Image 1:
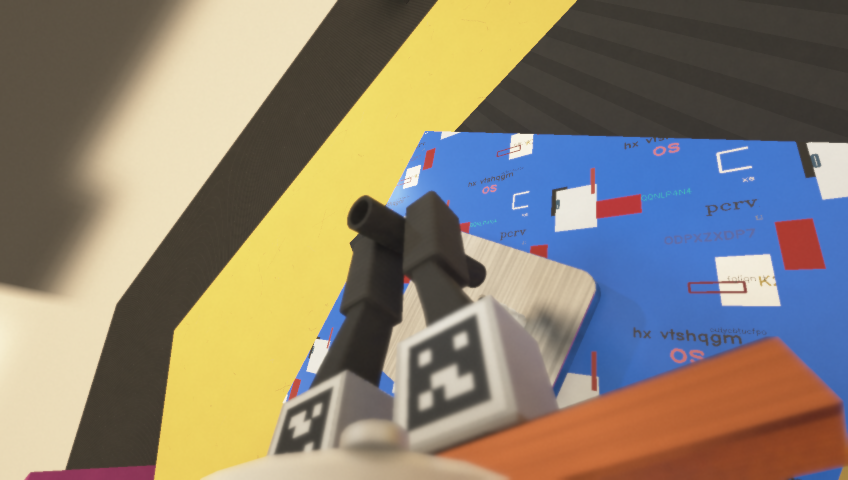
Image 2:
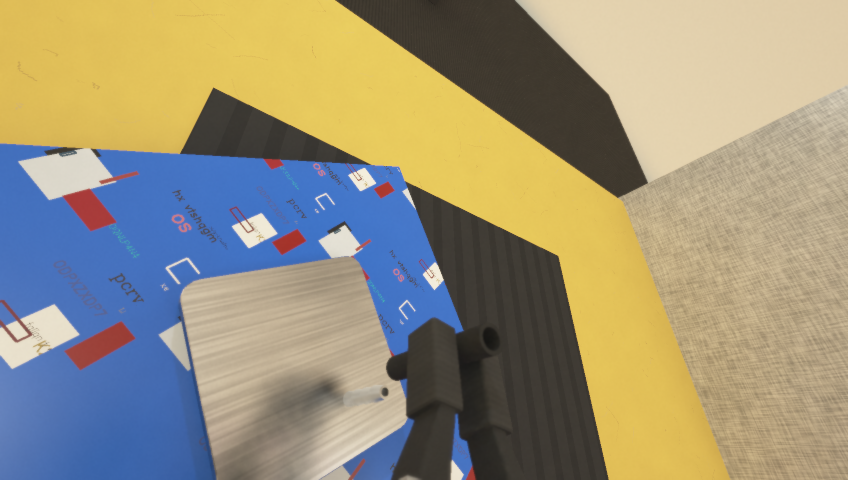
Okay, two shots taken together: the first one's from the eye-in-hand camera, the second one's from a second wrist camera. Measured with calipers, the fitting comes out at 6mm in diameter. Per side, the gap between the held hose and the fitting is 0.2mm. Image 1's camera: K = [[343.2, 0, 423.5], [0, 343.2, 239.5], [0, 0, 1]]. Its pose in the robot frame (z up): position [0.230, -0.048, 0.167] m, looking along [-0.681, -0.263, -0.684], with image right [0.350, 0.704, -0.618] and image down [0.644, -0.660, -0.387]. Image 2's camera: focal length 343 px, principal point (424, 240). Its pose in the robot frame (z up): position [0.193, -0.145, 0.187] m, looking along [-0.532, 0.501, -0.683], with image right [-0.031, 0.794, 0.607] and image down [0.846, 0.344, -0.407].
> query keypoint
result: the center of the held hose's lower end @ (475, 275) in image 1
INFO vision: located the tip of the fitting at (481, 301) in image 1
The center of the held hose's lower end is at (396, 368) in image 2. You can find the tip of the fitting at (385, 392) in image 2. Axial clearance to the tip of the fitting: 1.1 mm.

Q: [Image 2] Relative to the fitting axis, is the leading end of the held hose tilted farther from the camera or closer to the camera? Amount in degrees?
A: Farther, 2°

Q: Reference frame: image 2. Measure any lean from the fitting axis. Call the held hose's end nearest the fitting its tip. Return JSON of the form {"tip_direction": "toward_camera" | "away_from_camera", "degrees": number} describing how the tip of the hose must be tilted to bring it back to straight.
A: {"tip_direction": "toward_camera", "degrees": 2}

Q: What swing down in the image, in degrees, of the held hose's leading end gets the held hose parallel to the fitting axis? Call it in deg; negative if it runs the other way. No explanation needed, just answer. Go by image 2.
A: -1

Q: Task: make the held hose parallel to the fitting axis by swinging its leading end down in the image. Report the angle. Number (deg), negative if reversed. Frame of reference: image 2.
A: -1

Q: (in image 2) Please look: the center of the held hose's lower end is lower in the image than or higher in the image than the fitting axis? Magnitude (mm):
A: Higher, 7 mm

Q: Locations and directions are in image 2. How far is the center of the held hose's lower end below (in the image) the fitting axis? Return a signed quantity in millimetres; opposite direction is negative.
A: -7

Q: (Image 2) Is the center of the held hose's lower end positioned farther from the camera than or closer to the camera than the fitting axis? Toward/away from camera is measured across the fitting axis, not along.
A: Farther

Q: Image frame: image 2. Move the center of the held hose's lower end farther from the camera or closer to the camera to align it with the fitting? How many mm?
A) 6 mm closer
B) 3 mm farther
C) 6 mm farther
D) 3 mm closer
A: A

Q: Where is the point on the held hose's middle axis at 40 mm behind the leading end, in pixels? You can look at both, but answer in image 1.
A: (388, 228)

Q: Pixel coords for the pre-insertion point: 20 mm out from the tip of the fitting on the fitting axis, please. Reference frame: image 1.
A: (445, 282)

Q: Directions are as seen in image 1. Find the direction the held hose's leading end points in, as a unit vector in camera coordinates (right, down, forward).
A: [0.64, 0.37, 0.67]

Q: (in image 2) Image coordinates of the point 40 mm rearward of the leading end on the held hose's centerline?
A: (468, 345)

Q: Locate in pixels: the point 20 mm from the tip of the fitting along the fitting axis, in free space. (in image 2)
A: (418, 385)

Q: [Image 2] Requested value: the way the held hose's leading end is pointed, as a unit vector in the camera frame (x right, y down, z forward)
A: [-0.58, 0.42, 0.70]

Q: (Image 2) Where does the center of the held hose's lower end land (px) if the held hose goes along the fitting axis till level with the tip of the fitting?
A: (394, 368)

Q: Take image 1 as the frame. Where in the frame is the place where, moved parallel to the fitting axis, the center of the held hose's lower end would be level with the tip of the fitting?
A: (476, 276)

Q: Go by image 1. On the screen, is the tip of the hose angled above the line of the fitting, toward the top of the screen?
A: Yes

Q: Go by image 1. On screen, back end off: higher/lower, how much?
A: Lower, 2°

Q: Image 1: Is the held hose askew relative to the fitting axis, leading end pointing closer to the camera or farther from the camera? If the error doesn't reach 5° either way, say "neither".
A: neither
